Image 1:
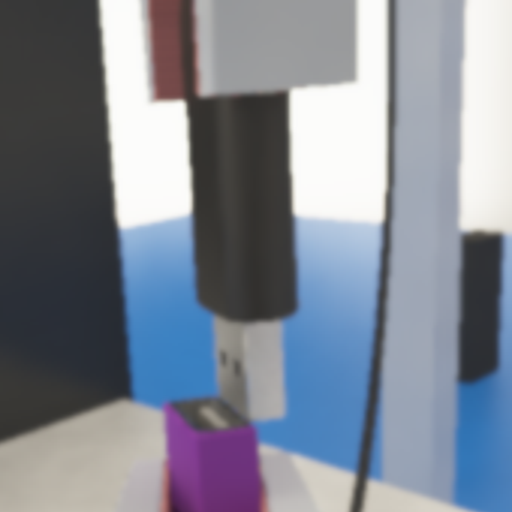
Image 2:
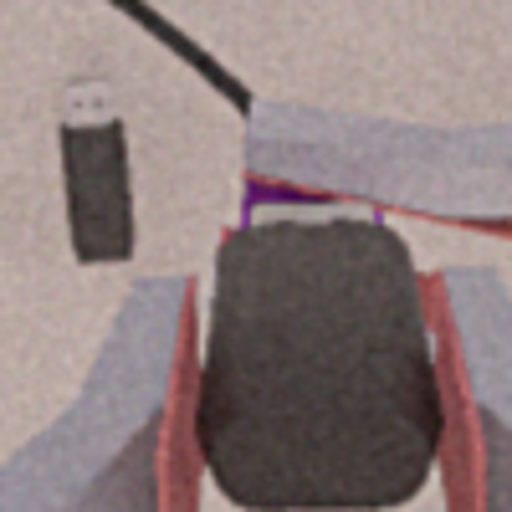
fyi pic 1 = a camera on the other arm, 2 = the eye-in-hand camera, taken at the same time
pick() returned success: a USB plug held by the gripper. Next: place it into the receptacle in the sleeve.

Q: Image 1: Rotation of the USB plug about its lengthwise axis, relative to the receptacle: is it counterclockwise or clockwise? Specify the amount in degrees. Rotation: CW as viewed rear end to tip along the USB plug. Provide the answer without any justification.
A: 0.0 deg

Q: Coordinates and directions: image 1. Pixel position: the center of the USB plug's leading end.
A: (250, 406)

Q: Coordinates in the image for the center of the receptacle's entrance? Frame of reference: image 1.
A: (207, 413)

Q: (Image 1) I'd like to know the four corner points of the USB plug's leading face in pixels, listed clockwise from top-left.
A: (217, 396), (251, 392), (285, 417), (248, 422)

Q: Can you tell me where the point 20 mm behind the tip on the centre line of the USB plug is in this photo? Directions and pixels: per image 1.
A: (242, 241)

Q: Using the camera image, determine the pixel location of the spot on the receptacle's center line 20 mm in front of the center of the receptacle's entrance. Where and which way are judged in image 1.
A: (197, 247)

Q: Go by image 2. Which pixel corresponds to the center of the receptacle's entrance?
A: (312, 274)

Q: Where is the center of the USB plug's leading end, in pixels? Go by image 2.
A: (313, 224)

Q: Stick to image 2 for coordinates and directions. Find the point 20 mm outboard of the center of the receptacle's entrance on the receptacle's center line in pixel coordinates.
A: (315, 353)

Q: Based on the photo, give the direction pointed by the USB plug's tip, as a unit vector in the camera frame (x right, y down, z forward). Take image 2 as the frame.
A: [0.02, -0.25, 0.97]

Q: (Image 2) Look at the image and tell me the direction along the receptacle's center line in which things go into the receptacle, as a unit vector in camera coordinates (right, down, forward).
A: [0.02, -0.25, 0.97]

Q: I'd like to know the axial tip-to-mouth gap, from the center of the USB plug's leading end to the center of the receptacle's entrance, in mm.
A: 0.1 mm

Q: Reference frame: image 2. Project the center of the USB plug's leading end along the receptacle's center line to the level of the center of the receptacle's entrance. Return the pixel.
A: (312, 224)

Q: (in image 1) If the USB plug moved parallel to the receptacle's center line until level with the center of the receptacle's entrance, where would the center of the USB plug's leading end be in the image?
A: (250, 407)
